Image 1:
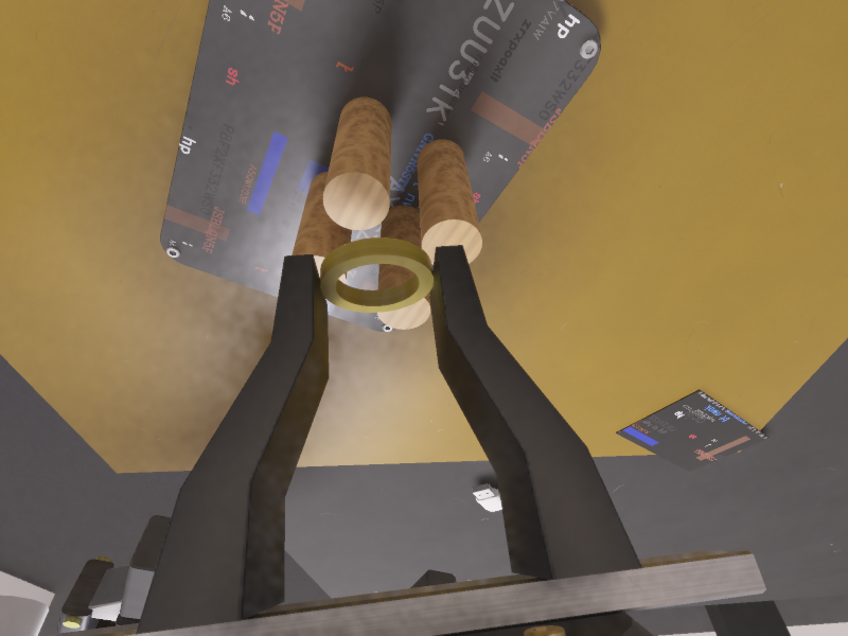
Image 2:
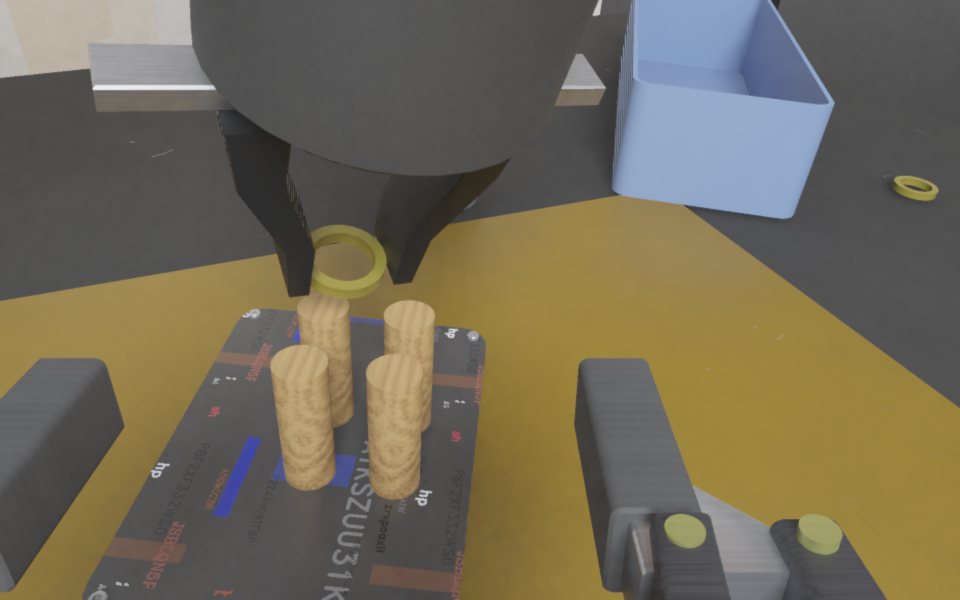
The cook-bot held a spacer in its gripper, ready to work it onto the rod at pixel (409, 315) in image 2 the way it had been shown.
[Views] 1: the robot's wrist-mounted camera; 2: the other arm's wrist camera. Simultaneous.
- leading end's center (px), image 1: [376, 269]
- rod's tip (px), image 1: [451, 245]
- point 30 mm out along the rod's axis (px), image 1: [463, 330]
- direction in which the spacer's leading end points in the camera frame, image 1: [-0.11, -0.89, 0.44]
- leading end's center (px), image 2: [342, 266]
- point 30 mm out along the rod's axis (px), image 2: [410, 230]
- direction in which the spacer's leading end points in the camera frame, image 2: [-0.27, 0.60, 0.76]
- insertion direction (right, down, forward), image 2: [-0.07, 0.80, 0.59]
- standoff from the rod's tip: 17.6 mm
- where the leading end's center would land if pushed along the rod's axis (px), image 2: [344, 314]
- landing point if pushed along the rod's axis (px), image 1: [379, 224]
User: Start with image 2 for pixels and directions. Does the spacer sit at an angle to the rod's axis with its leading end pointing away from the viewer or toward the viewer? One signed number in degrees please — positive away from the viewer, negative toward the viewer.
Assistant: 16
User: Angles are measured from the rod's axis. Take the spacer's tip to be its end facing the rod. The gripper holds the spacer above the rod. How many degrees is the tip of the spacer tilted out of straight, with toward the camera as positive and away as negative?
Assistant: -16°
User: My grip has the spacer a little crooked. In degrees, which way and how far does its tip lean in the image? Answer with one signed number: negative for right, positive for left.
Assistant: 10°
